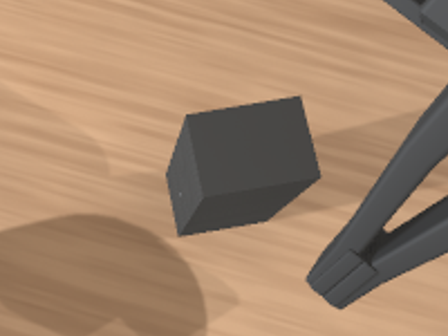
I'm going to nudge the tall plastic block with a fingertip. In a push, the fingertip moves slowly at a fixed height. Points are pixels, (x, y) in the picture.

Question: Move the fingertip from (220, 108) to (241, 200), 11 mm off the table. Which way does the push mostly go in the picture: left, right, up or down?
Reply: down

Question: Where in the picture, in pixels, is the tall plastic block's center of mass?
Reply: (231, 175)

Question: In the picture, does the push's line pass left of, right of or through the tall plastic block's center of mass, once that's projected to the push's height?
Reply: Right of it

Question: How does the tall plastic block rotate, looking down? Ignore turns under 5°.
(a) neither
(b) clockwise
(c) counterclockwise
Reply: b
